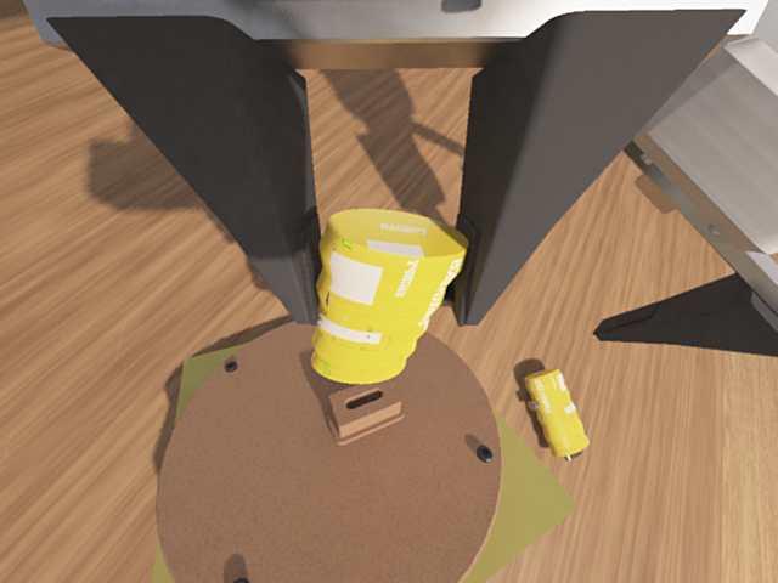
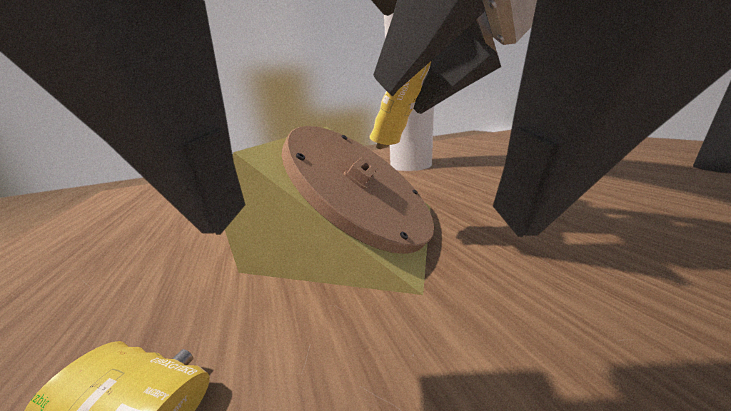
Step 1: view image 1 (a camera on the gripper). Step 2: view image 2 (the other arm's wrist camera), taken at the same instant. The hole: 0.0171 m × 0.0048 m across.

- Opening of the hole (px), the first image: [364, 398]
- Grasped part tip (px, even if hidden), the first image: [357, 368]
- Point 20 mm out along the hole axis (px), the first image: [364, 368]
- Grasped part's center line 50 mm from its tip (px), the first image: [386, 278]
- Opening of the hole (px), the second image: [366, 166]
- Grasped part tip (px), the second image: [382, 147]
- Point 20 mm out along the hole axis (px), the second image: [380, 146]
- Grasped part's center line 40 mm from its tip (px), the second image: [402, 93]
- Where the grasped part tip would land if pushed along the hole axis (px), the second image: [368, 166]
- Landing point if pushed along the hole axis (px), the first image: [358, 398]
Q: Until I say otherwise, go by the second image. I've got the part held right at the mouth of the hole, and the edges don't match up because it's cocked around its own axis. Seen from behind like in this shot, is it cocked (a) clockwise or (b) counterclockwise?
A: a
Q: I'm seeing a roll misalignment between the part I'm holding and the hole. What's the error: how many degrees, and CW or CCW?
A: 16° CW
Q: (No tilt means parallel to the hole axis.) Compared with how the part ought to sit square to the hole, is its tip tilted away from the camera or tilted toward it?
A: Away from the camera
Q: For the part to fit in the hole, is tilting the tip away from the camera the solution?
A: No
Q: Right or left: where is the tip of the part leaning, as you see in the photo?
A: right
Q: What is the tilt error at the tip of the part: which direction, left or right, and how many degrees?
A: Right, 15°
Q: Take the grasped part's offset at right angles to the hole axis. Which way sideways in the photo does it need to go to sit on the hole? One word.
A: left
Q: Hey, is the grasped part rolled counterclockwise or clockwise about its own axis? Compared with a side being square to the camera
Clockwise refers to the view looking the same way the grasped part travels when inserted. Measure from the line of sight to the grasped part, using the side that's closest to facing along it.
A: Clockwise
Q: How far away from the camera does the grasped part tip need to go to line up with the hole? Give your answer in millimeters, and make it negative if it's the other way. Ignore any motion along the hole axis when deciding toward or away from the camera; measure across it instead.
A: -2.6
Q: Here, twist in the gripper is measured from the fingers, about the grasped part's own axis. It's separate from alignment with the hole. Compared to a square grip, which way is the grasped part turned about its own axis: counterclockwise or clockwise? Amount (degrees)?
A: Counterclockwise, 9°
